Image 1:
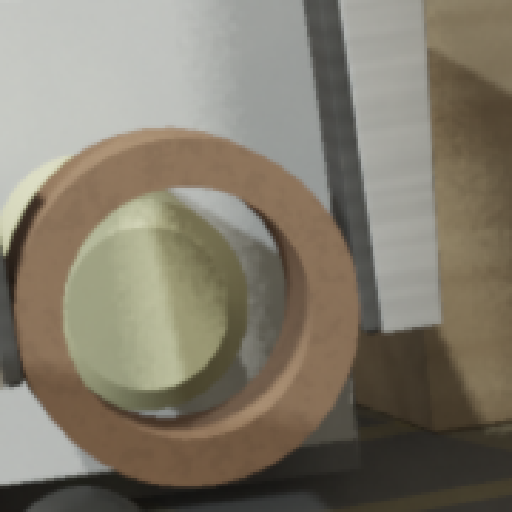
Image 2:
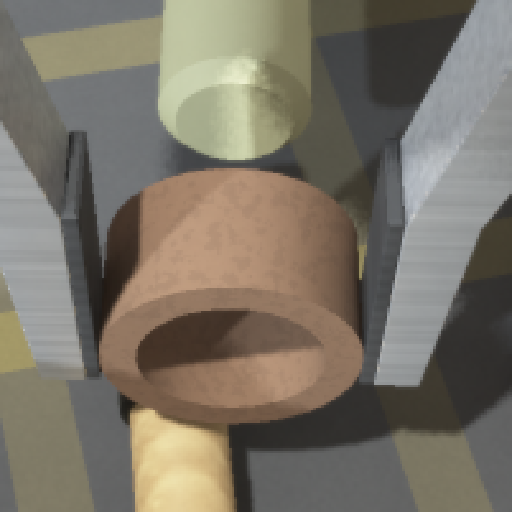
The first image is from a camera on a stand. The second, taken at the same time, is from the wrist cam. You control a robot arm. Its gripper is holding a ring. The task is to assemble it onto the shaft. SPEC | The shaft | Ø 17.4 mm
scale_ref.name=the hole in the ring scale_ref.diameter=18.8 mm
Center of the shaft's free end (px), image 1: [147, 308]
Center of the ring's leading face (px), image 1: [167, 296]
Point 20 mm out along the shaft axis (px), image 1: [174, 336]
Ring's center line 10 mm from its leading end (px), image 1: [182, 308]
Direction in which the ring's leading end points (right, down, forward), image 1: [-0.19, -0.24, 0.95]
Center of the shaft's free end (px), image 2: [234, 123]
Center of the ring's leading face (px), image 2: [232, 245]
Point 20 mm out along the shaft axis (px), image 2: [231, 270]
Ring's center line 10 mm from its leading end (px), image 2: [231, 326]
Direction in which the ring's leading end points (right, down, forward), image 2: [0.00, -0.84, 0.54]
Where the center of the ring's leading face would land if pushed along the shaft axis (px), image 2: [235, 105]
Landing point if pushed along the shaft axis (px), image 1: [142, 272]
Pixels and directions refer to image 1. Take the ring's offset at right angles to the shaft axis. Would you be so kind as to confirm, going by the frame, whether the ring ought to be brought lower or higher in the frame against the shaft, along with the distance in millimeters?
Lower, 3.0 mm
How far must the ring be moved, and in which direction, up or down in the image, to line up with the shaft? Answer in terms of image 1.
3.0 mm down
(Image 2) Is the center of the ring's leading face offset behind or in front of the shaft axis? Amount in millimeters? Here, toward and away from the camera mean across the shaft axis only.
In front, 3.0 mm
